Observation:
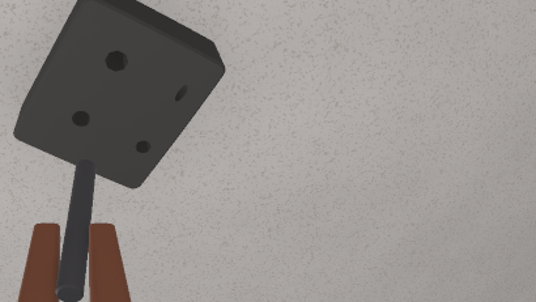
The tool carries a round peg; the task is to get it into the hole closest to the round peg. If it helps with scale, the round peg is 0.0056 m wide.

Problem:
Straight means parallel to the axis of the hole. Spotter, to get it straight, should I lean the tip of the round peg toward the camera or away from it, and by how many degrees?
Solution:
Toward the camera, 5°
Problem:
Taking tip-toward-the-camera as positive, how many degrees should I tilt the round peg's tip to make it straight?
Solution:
5 degrees
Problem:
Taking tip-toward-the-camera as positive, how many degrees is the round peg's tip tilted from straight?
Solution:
-5 degrees
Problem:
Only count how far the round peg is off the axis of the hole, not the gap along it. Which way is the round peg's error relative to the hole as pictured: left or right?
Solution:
Right
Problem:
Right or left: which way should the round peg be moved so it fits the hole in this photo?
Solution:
left
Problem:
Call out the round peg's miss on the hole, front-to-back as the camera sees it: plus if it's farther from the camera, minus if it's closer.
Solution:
-6 mm
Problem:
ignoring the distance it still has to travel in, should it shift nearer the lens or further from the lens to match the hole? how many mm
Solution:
further from the lens, 6 mm
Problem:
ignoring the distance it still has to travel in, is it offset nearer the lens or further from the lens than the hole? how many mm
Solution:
nearer the lens, 6 mm
